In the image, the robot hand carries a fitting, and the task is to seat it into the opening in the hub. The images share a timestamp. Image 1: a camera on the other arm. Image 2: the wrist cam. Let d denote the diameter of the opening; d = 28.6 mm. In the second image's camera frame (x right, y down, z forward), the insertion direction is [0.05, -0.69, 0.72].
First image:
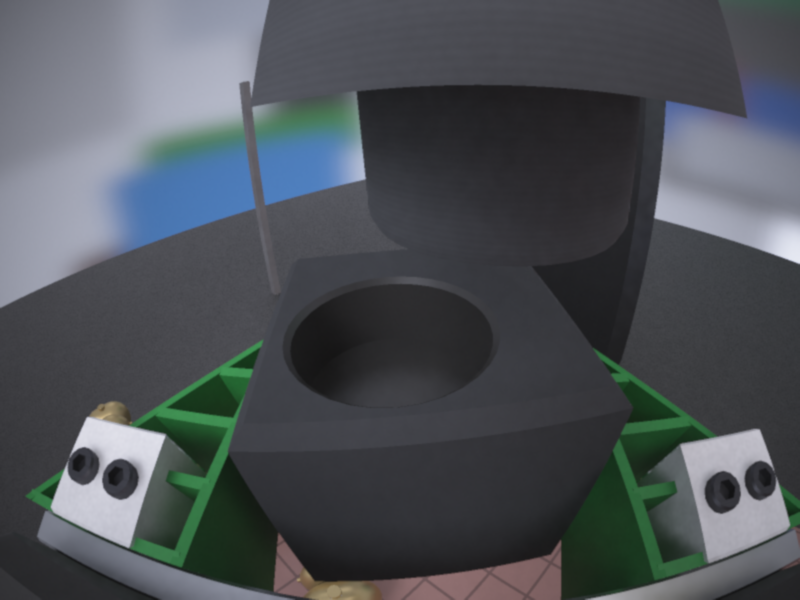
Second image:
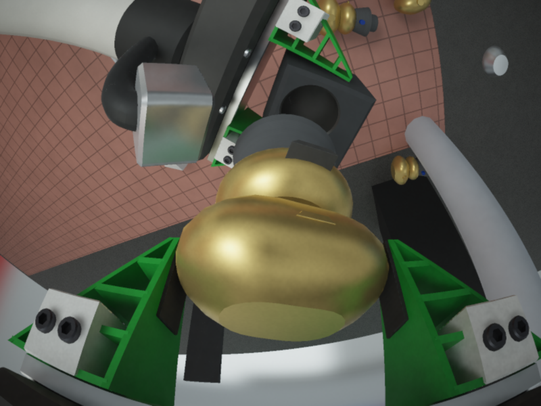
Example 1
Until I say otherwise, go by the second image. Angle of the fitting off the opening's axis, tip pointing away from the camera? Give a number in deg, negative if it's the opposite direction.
+1

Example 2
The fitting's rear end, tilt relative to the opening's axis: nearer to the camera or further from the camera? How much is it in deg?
nearer, 1°

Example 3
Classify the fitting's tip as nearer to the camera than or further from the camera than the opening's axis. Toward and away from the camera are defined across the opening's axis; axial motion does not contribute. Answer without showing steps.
further

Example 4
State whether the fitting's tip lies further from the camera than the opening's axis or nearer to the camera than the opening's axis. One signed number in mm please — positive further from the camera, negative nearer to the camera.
+6
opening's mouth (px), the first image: (390,327)
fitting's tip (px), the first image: (498,211)
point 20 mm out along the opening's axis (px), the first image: (378,185)
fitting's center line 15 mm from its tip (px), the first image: (497,56)
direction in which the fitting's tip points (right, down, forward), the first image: [0.07, 0.85, 0.52]
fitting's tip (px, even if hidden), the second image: (284,146)
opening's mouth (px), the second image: (310,113)
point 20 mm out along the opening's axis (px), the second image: (313,132)
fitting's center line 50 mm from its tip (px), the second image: (283,231)
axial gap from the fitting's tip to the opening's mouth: 19 mm
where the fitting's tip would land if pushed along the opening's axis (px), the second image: (284,127)
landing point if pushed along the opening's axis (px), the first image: (487,362)

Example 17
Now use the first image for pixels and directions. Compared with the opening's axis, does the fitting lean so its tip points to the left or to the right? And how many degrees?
right, 1°
